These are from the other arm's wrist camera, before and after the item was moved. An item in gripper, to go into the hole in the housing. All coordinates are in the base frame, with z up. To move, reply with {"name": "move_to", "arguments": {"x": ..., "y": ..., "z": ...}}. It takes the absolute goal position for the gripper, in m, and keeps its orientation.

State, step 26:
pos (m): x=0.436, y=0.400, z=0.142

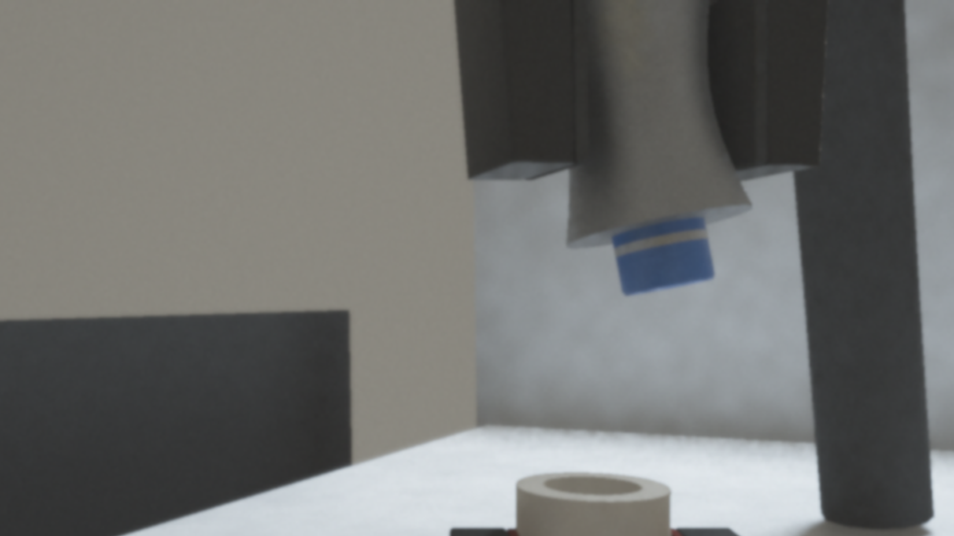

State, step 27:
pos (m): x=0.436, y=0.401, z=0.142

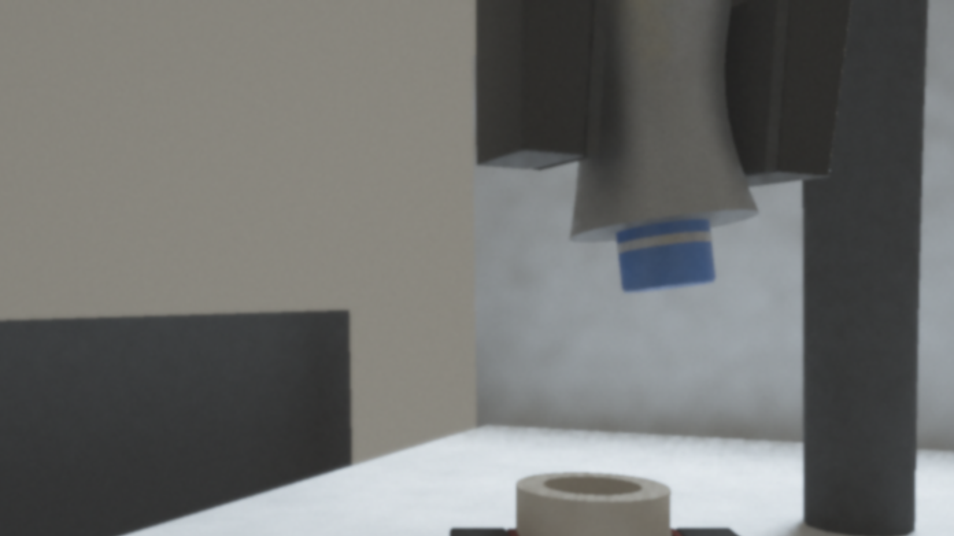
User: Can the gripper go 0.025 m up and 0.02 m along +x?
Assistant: {"name": "move_to", "arguments": {"x": 0.456, "y": 0.401, "z": 0.167}}
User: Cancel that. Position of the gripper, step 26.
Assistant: x=0.436, y=0.400, z=0.142
